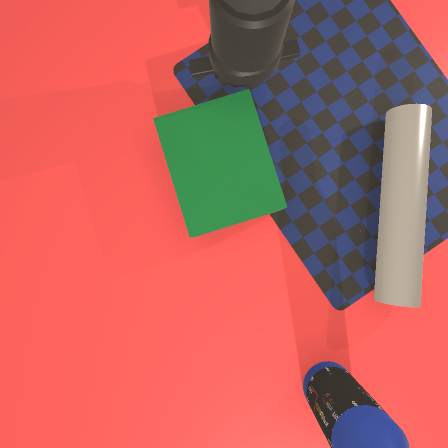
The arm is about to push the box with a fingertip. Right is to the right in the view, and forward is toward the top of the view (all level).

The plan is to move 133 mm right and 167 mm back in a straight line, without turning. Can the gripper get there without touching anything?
No
